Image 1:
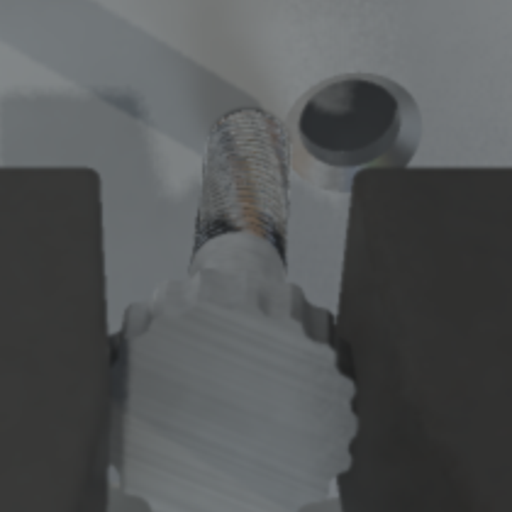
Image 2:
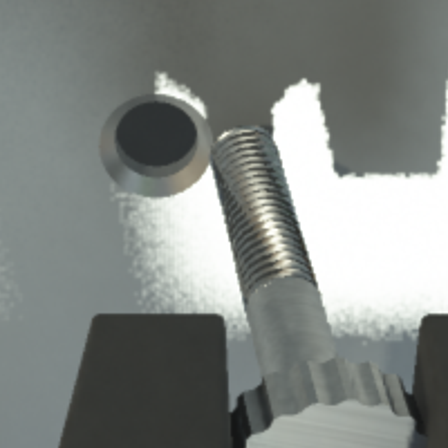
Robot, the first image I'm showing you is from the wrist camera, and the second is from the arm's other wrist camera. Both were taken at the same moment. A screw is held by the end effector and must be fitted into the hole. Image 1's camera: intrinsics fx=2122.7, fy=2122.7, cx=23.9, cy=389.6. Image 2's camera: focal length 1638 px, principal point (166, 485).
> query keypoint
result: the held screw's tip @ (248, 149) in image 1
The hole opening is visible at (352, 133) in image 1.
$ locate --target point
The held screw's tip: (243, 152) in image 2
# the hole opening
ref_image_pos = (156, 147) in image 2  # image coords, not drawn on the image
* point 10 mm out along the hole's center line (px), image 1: (370, 214)
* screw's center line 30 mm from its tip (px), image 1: (230, 357)
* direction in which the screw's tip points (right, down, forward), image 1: [0.13, -0.49, 0.86]
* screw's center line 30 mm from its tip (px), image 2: (309, 402)
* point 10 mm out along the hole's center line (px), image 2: (155, 204)
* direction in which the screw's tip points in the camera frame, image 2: [-0.13, -0.73, 0.67]
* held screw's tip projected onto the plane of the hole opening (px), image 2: (242, 144)
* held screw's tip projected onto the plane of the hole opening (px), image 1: (246, 136)

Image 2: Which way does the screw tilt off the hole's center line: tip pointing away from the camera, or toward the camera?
toward

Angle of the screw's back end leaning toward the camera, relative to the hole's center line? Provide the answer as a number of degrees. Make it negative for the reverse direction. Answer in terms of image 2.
-9

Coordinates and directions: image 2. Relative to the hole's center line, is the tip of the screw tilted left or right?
left

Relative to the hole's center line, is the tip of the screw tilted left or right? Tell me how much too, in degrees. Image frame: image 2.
left, 7°

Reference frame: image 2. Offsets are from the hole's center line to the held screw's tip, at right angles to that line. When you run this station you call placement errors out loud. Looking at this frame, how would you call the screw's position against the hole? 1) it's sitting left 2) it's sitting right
2

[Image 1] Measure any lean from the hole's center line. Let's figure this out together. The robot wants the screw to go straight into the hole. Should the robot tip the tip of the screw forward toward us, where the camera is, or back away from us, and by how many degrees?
Forward toward us, 10 degrees.

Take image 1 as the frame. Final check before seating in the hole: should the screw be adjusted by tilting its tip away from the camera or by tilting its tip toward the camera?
It should be adjusted by tilting its tip 10° toward the camera.
